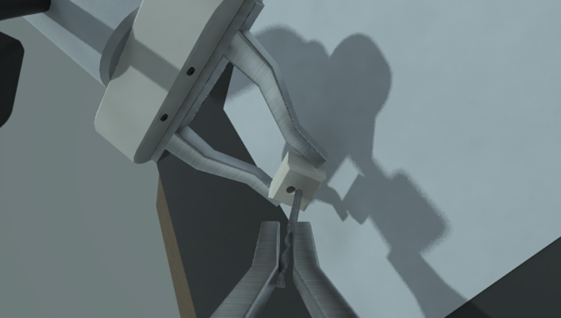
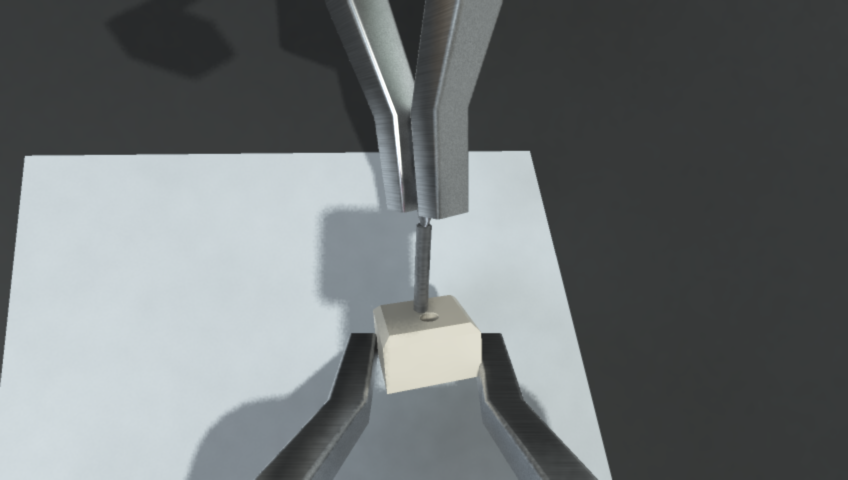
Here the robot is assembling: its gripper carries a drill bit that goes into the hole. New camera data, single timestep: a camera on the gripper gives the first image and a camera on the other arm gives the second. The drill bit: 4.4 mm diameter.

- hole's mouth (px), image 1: (291, 190)
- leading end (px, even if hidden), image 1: (299, 191)
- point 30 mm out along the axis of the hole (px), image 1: (289, 225)
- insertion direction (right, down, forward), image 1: [0.05, -0.50, 0.87]
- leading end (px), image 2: (420, 310)
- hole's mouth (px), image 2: (429, 316)
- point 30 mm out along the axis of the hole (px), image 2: (423, 219)
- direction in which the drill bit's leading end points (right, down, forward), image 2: [-0.04, 0.93, 0.38]
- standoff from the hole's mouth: 0.4 mm
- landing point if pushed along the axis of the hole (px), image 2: (420, 311)
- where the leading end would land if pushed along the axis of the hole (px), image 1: (299, 191)
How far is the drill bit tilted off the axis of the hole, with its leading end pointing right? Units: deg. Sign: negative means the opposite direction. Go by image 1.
7.5
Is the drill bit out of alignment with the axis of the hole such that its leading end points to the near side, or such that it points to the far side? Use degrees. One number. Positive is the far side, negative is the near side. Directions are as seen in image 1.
-1.0
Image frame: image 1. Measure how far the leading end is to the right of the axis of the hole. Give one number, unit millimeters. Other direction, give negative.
4.8
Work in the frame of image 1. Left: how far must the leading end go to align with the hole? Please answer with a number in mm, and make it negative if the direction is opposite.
4.8
